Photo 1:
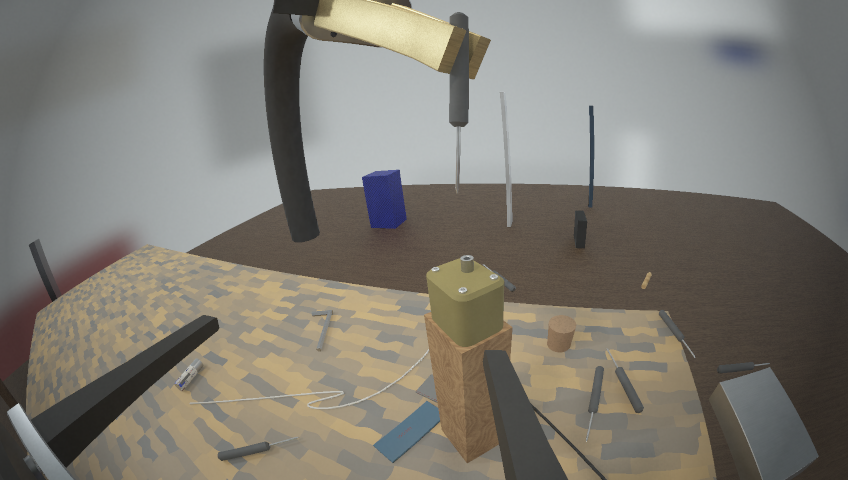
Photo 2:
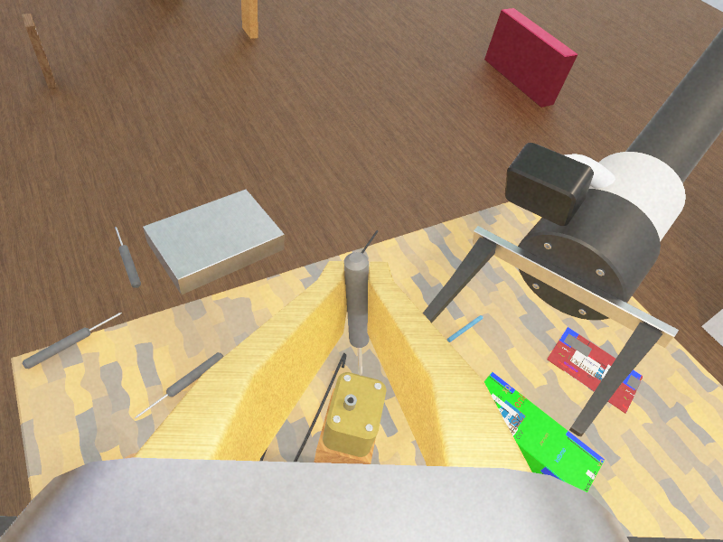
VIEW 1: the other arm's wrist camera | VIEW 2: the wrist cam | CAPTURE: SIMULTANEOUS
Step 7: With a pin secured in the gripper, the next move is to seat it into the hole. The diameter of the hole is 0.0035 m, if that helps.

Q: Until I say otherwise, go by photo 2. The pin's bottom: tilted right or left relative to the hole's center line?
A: right
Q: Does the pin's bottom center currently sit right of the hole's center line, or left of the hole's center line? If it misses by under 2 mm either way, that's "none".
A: none
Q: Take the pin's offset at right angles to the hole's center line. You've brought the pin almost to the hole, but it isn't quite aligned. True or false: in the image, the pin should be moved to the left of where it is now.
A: True
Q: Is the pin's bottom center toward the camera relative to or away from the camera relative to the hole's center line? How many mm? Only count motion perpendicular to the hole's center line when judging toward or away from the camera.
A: toward, 2.4 mm
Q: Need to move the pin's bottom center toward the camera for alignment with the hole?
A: no
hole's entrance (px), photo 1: [466, 258]
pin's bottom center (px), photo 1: [457, 193]
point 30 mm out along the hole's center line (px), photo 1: [462, 200]
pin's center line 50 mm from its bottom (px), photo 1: [459, 86]
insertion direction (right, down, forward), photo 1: [0.12, 0.91, 0.39]
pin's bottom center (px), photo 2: [360, 375]
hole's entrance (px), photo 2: [350, 399]
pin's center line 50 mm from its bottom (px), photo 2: [358, 317]
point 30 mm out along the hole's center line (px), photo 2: [358, 373]
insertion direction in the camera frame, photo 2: [-0.14, 0.63, 0.76]
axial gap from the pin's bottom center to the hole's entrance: 33.3 mm
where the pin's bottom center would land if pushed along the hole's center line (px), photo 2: [352, 404]
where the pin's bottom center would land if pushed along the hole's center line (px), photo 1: [462, 257]
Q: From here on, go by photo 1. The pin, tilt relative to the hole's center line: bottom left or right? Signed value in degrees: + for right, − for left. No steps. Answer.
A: -6.7
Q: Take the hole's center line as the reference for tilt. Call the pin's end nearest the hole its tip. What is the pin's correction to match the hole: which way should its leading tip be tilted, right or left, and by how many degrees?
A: Right, 6.7 degrees
